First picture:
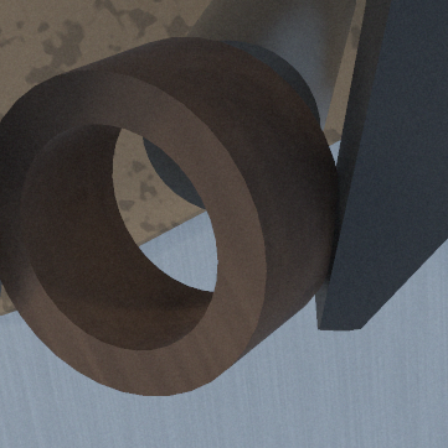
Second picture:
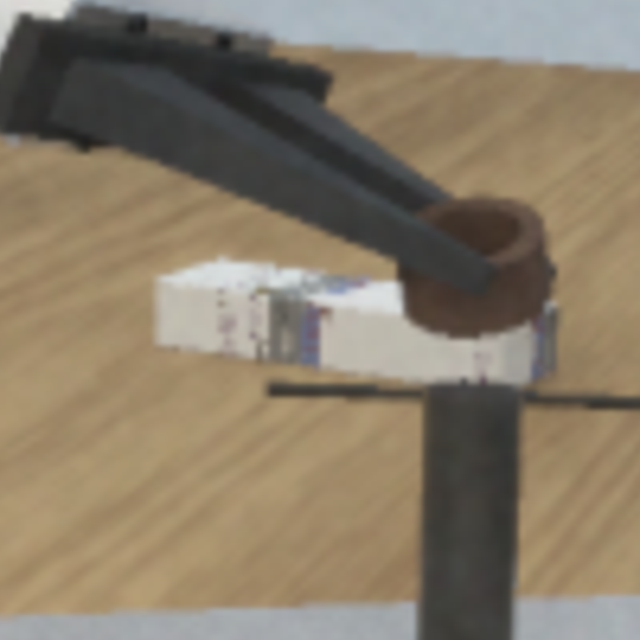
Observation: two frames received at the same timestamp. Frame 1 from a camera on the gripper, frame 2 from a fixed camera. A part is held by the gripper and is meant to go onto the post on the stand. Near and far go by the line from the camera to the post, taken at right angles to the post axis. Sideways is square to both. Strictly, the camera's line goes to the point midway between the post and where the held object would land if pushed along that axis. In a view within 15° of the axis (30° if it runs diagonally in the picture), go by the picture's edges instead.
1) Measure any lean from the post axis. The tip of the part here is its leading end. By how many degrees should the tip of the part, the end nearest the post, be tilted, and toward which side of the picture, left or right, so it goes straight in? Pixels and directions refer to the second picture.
8° to the left

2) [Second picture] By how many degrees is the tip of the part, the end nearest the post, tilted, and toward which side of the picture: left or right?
8° to the right

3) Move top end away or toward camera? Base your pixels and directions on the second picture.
away

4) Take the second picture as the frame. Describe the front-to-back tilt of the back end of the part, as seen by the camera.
Leaning toward the camera

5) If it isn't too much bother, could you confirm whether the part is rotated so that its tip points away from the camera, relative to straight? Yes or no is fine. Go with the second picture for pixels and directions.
Yes
